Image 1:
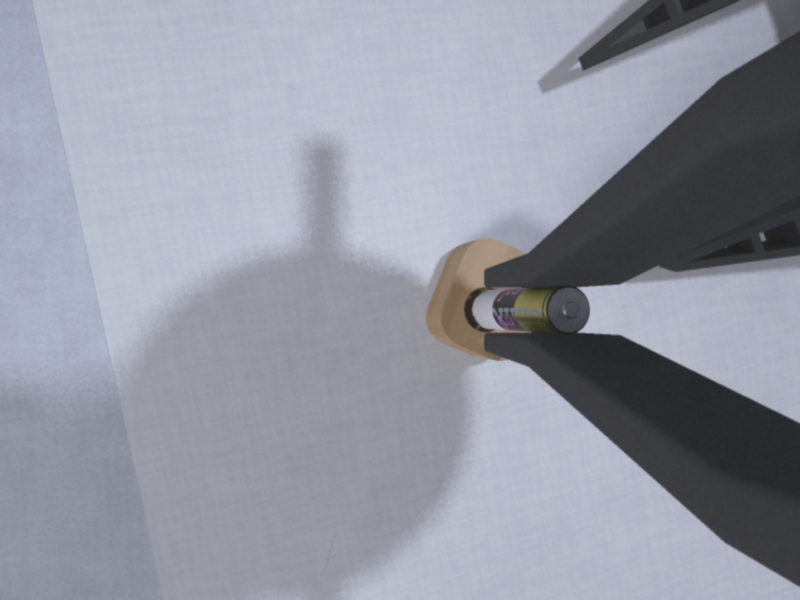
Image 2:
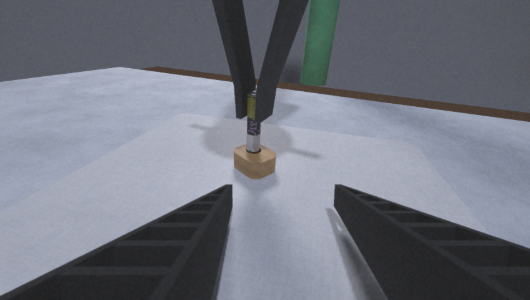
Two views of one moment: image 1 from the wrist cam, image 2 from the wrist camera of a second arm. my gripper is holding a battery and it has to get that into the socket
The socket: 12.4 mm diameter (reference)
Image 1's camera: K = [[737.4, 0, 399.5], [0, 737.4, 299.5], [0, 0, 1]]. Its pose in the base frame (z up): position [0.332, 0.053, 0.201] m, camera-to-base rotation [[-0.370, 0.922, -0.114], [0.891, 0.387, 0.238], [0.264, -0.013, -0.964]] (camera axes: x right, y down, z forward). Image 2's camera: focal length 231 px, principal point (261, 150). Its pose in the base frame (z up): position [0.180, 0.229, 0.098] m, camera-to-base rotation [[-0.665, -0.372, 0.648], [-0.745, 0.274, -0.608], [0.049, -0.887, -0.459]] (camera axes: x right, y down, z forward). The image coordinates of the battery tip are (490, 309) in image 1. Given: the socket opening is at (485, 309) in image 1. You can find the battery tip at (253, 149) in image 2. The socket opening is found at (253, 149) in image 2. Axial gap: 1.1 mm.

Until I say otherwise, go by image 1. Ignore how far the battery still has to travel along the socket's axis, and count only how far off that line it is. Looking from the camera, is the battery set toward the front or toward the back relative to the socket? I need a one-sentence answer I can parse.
It is set toward the back.

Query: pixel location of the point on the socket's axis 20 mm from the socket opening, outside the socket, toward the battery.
(516, 309)

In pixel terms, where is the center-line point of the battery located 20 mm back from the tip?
(521, 309)

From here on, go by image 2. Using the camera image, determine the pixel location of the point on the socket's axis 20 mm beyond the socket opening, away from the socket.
(254, 126)

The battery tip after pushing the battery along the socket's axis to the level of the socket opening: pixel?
(253, 150)

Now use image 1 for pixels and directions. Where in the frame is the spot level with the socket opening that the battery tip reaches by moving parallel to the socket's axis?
(488, 309)
